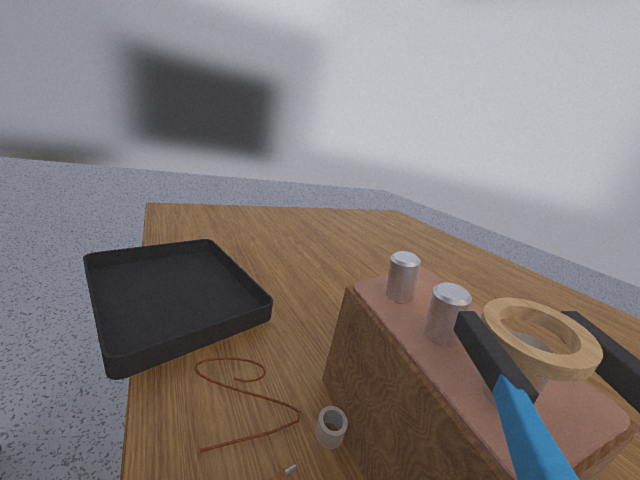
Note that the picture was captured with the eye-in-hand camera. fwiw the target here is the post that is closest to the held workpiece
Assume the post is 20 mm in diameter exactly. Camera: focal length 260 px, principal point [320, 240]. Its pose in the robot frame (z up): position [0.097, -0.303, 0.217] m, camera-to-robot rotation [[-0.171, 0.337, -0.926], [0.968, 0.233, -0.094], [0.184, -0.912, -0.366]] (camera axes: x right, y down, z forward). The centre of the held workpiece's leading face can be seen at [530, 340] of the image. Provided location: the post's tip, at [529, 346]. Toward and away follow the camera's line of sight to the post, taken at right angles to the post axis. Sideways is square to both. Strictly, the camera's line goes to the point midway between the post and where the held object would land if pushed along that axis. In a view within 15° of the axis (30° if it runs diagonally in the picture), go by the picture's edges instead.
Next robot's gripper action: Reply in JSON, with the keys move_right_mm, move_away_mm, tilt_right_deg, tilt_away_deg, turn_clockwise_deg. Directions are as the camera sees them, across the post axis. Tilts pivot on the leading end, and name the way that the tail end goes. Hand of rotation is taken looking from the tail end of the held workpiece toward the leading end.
{"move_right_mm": 0.4, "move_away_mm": 1.2, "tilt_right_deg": 0, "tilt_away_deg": 0, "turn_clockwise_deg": 0}
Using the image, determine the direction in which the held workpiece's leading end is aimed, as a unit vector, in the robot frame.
[-0.10, 0.17, -0.98]
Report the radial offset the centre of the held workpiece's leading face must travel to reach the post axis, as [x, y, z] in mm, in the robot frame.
[-0.7, 1.0, 0.2]
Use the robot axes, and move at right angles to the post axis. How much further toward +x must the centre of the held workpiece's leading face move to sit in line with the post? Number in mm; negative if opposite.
-0.7
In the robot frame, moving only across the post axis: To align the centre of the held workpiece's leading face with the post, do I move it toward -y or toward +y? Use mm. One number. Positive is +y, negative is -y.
1.0
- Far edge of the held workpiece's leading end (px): [541, 319]
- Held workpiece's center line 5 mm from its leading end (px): [535, 331]
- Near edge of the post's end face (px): [524, 357]
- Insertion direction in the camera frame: [0.00, 0.90, 0.44]
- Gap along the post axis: 4.1 mm
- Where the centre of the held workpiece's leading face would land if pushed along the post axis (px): [527, 347]
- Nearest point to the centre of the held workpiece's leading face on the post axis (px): [532, 339]
